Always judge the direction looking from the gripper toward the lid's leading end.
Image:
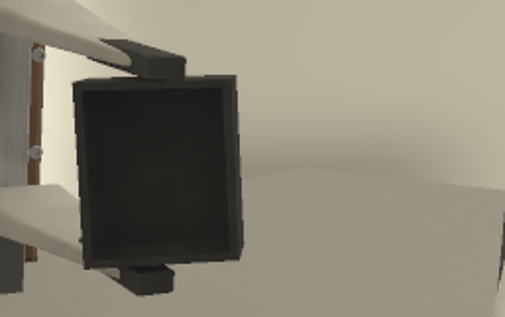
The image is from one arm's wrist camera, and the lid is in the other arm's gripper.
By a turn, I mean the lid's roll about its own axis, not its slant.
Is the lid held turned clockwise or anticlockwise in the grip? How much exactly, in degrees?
Clockwise, 6°

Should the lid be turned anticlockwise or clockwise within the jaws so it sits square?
Anticlockwise
